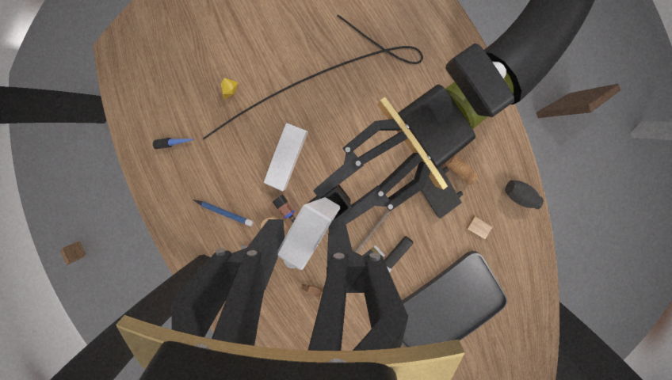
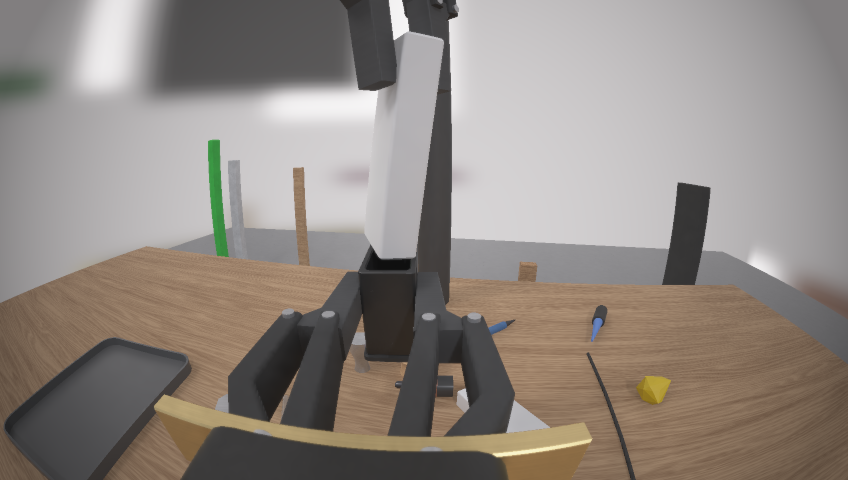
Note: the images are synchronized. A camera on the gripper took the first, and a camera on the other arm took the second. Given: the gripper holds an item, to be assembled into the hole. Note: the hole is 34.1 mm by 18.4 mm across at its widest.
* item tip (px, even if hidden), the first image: (323, 217)
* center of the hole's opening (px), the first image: (326, 211)
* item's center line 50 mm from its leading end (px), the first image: (314, 226)
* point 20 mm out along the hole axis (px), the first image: (326, 216)
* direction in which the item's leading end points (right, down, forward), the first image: [0.06, 0.00, 1.00]
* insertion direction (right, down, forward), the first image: [-0.02, -0.11, 0.99]
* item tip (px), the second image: (387, 246)
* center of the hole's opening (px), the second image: (391, 254)
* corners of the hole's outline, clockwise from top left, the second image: (376, 241), (412, 241), (409, 270), (364, 269)
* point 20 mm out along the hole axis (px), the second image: (389, 211)
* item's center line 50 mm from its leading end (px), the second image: (399, 138)
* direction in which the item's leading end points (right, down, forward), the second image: [-0.13, 0.94, 0.33]
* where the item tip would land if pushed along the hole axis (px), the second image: (388, 249)
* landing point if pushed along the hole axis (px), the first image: (323, 217)
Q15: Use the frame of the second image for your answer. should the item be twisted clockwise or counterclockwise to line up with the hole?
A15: clockwise
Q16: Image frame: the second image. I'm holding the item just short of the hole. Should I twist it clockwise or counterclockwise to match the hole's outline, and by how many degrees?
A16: Clockwise, 22 degrees.
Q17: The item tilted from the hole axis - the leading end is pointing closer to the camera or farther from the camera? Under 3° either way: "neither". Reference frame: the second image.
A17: neither
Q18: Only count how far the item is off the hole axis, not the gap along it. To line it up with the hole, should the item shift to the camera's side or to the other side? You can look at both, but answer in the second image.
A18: the camera's side
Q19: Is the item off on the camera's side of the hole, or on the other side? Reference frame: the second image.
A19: the other side
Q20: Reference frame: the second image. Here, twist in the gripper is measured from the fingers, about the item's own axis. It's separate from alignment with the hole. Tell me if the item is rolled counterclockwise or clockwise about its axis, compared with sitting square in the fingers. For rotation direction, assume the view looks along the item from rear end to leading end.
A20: clockwise
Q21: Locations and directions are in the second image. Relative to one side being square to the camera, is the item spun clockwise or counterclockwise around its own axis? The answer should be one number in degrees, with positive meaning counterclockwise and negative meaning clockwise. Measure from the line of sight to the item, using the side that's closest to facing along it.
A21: +18
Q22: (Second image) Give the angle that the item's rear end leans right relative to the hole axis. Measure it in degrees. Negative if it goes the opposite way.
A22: +7
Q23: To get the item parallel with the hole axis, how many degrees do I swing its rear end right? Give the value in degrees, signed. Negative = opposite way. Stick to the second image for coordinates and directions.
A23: -7
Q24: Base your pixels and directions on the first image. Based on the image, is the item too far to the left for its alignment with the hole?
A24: Yes
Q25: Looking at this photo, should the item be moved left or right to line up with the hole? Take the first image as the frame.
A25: It should be moved right.
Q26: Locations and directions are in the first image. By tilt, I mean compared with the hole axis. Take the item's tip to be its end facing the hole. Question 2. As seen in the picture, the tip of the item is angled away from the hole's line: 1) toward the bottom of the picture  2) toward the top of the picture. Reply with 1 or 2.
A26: 1
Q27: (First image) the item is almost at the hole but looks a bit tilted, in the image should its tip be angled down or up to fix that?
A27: its tip should be angled up.
